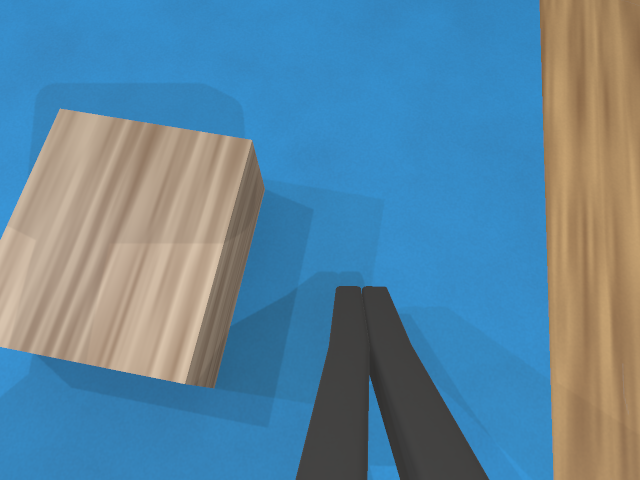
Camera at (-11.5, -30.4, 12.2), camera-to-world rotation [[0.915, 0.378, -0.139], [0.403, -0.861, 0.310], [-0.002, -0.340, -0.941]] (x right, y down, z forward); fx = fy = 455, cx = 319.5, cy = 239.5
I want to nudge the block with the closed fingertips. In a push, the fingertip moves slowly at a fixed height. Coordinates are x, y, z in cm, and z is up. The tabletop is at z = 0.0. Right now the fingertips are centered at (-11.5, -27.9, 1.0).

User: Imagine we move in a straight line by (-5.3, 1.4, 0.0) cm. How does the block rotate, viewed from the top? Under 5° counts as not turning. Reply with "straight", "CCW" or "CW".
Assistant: CCW

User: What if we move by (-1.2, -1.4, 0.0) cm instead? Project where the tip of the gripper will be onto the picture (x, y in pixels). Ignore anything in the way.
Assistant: (292, 333)

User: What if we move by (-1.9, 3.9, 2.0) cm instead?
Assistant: (355, 103)

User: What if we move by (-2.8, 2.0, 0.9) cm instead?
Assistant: (287, 179)

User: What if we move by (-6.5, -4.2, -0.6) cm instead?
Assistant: (57, 355)
